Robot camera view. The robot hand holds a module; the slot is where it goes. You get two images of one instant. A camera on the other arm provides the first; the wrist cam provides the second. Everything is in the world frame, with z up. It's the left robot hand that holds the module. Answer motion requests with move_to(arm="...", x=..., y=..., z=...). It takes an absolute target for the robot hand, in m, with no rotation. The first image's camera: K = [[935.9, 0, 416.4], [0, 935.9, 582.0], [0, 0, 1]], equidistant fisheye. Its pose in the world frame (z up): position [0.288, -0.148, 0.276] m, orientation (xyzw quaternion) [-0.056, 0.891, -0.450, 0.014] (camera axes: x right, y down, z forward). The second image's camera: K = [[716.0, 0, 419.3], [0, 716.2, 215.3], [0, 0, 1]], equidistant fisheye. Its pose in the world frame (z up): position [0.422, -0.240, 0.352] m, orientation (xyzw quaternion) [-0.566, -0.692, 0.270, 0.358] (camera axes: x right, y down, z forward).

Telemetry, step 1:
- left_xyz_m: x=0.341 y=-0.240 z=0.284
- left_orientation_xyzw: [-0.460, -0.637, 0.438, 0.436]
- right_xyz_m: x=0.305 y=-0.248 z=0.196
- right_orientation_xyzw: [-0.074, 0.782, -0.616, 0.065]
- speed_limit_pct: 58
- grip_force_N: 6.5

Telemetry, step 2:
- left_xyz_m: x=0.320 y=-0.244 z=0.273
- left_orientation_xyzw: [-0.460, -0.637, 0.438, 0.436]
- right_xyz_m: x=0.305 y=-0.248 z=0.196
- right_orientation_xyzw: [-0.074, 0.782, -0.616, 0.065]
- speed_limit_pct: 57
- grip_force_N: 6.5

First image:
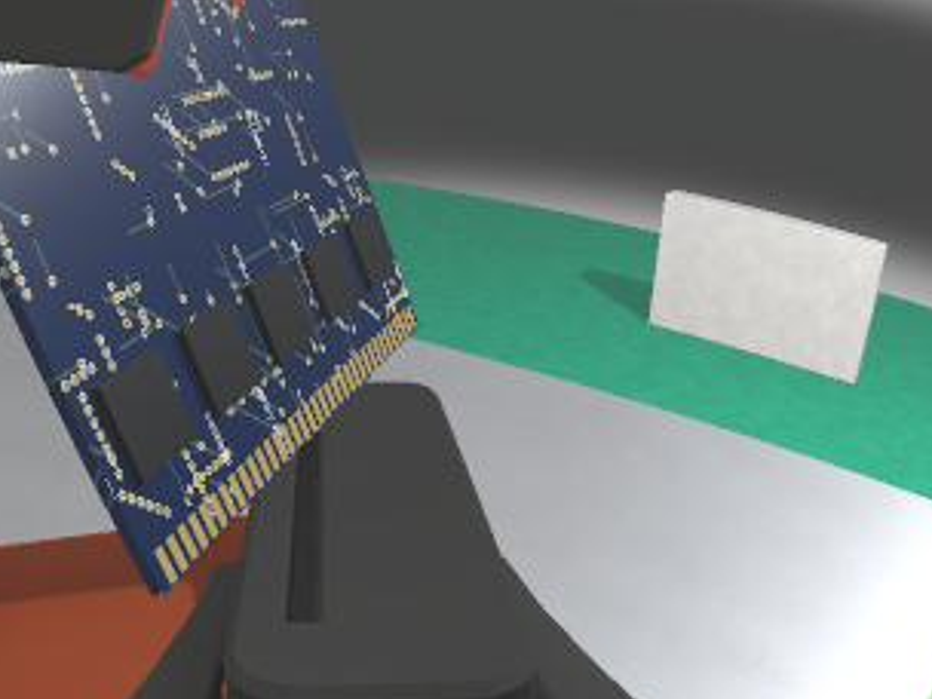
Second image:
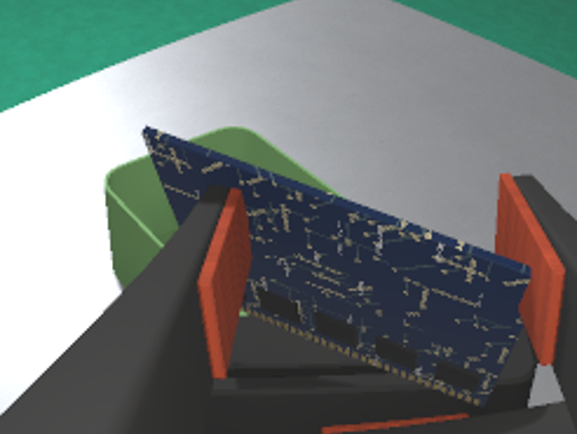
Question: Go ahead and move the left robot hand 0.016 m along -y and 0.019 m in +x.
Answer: move_to(arm="left", x=0.339, y=-0.260, z=0.273)

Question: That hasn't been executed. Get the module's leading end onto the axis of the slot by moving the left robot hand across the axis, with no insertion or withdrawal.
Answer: move_to(arm="left", x=0.321, y=-0.244, z=0.273)
